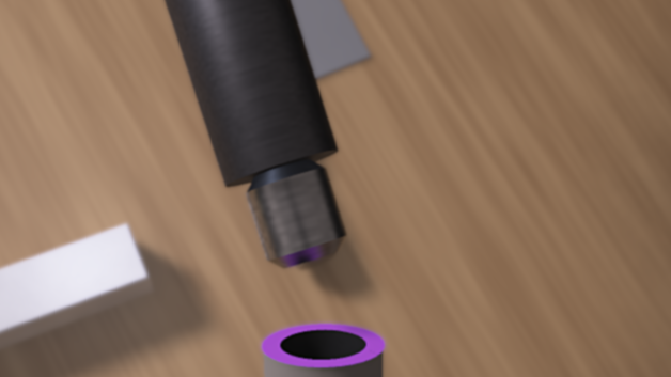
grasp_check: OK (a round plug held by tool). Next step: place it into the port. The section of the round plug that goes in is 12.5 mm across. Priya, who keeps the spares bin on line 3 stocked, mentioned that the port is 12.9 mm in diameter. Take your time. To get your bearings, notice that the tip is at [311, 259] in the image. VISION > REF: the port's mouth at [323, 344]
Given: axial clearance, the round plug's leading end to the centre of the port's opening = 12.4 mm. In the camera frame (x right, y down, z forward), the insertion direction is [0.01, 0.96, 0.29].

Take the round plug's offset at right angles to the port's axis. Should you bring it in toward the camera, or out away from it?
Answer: In toward the camera

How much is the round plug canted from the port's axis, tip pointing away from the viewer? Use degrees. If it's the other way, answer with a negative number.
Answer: -13

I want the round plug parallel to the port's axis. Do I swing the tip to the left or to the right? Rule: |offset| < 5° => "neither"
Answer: left

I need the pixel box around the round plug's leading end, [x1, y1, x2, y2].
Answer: [283, 250, 339, 268]

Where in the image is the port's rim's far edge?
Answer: [322, 329]

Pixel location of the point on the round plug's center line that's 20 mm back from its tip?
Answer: [269, 129]

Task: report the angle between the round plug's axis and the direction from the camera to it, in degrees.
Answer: 88°

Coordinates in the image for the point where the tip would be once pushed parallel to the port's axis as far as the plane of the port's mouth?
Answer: [312, 338]

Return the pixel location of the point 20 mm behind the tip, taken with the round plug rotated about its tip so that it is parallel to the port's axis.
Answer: [308, 122]
